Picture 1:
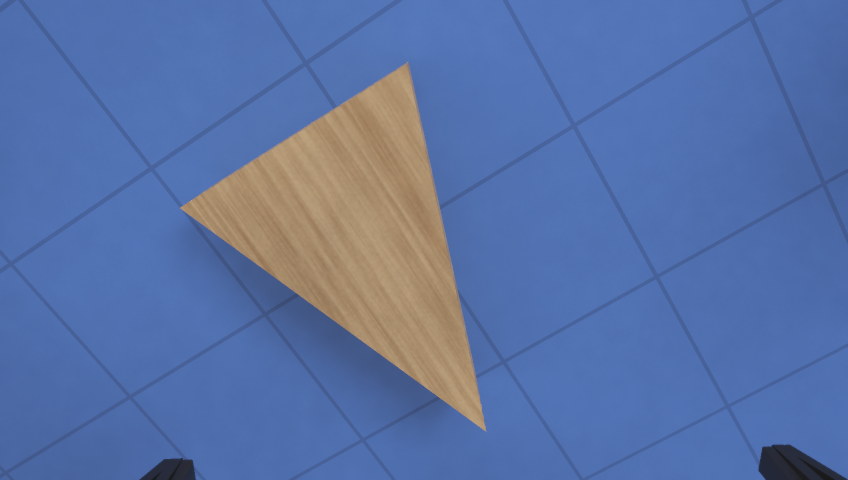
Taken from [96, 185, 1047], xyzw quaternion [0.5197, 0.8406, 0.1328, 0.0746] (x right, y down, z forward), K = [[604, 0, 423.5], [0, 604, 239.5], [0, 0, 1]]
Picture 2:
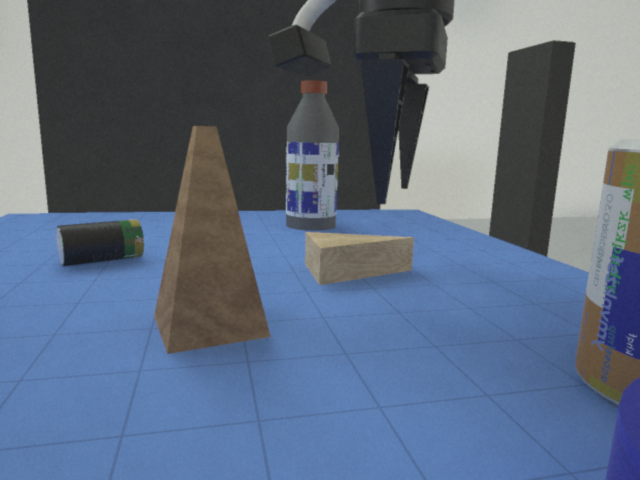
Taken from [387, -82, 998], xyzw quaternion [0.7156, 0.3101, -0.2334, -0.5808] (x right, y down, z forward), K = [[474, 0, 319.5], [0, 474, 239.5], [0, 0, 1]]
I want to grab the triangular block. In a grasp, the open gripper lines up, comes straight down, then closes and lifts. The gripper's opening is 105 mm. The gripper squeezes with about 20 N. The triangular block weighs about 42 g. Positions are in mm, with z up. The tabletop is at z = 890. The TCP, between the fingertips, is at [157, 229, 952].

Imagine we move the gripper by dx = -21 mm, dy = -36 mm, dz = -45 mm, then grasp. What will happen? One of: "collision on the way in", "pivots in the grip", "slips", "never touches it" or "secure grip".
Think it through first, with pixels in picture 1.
Open fingertips: [148, 222] and [588, 213]
Their height above the table: 18 mm
Way in: clear.
The fingers overlap it by 11 mm from their tips.
Width at the pads: 47 mm
Once gripped, the pads press on it about 20° from head-on.
Weight: about 42 g
Center of mass: [367, 229], 8 mm horizontally from the middle of where it's gripped
The pads can hold that.
Answer: secure grip
